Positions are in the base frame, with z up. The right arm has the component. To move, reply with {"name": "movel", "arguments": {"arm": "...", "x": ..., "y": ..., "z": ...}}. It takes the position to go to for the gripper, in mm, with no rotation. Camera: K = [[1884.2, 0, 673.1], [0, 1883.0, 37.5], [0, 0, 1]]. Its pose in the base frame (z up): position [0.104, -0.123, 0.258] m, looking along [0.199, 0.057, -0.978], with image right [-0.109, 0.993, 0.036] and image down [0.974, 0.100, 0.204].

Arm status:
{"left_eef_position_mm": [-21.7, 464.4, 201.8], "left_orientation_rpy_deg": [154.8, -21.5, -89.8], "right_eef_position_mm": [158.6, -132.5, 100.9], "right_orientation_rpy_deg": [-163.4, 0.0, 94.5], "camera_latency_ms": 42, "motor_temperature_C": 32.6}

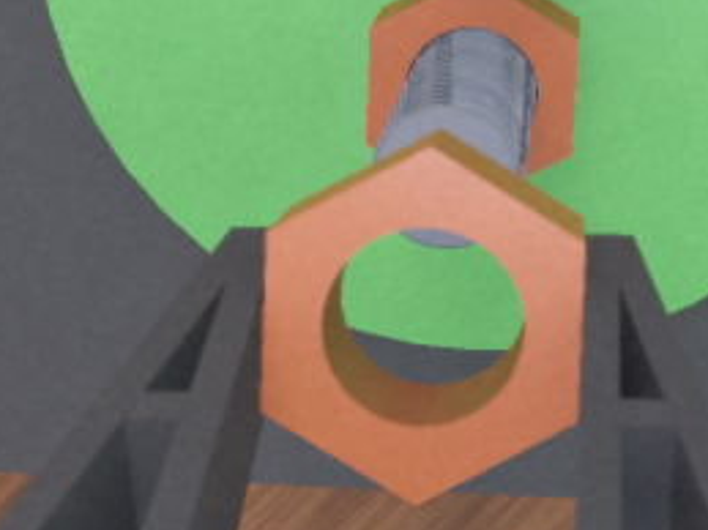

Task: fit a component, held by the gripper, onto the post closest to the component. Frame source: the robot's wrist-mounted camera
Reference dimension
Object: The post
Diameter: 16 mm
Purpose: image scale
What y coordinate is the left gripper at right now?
464.4

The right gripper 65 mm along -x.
{"name": "movel", "arguments": {"arm": "right", "x": 93.6, "y": -132.5, "z": 100.9}}
